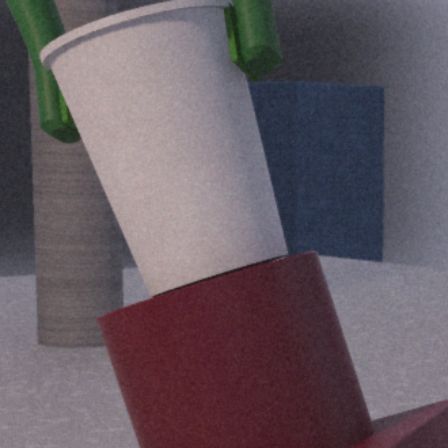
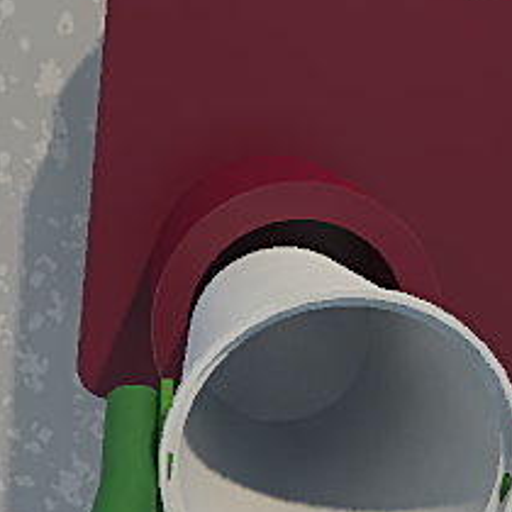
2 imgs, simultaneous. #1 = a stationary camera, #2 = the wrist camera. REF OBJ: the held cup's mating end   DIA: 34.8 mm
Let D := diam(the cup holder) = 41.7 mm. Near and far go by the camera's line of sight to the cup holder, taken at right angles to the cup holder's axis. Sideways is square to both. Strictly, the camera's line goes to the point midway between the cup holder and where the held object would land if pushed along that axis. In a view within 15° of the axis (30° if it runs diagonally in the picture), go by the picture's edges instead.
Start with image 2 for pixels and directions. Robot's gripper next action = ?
Shift the held cup 3.4 mm right. Then guide it straight in.
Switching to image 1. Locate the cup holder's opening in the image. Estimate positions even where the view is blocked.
(208, 283)
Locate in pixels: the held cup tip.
(220, 275)
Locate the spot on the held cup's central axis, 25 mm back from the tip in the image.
(188, 179)
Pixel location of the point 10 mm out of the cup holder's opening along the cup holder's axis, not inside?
(195, 245)
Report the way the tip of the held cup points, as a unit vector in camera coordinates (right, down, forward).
[0.30, 0.95, 0.07]
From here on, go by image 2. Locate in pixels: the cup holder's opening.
(296, 328)
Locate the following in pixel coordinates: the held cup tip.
(280, 338)
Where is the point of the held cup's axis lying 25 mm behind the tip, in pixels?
(300, 379)
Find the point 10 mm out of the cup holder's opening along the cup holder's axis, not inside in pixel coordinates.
(304, 343)
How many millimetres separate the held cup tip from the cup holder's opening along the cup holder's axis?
1.0 mm
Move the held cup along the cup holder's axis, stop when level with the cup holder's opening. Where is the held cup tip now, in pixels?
(280, 336)
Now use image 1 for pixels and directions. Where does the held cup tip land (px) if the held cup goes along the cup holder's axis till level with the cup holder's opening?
(221, 279)
